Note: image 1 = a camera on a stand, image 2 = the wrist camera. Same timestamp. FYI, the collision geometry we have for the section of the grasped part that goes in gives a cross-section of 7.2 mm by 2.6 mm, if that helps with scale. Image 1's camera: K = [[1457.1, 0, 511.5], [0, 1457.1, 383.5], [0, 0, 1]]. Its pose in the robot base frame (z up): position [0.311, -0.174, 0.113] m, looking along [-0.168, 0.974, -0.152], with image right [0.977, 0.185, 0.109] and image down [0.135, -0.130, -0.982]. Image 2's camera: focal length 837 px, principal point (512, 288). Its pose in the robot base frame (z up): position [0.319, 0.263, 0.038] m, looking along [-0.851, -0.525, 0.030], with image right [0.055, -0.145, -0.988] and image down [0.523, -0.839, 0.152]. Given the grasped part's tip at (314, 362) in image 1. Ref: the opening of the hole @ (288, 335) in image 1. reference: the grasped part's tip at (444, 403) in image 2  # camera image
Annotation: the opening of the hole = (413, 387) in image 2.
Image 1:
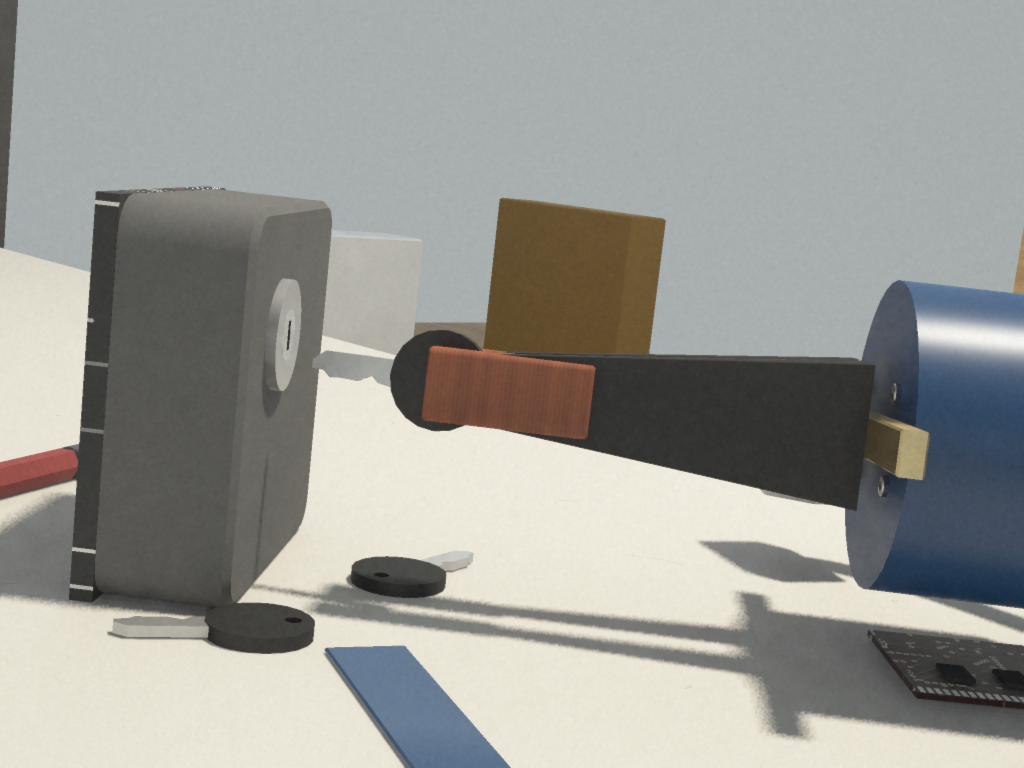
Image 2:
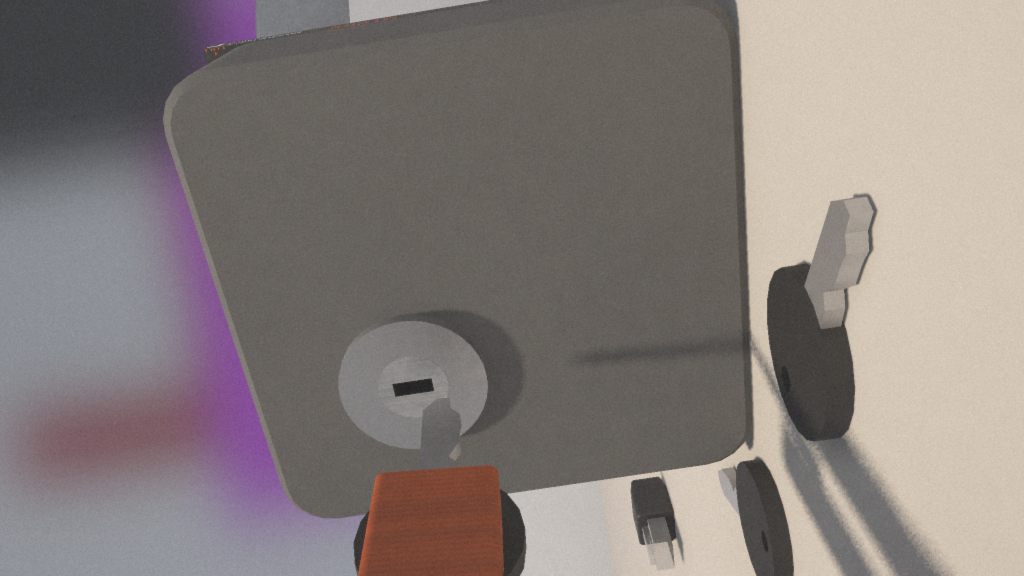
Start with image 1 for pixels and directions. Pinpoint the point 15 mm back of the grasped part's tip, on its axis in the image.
(372, 371)
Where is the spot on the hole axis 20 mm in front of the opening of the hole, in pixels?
(368, 344)
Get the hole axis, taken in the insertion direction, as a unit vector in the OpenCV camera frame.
[-0.99, -0.12, 0.05]
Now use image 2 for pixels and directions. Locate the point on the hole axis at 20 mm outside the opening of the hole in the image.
(404, 451)
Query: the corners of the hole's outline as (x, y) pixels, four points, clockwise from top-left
(392, 383), (431, 377), (434, 390), (395, 396)
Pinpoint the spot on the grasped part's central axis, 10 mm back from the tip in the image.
(443, 441)
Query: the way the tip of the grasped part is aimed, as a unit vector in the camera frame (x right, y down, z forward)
[-0.05, -0.51, 0.86]
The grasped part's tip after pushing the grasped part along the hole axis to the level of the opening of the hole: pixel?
(445, 383)
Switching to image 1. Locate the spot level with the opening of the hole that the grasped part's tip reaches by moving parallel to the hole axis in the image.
(286, 359)
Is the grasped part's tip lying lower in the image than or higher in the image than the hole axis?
lower
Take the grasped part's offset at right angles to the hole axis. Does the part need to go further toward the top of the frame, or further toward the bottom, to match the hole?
Further toward the top
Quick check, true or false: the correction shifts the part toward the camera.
True
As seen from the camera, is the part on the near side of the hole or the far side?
far
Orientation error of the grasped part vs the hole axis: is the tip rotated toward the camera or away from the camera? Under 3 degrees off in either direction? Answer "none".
away
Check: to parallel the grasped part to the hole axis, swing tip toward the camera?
yes
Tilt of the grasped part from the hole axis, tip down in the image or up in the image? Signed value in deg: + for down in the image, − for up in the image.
-1
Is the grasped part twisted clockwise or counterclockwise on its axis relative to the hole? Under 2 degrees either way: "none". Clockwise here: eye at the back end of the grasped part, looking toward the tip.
clockwise
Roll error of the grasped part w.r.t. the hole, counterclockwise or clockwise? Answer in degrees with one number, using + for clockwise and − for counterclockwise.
5
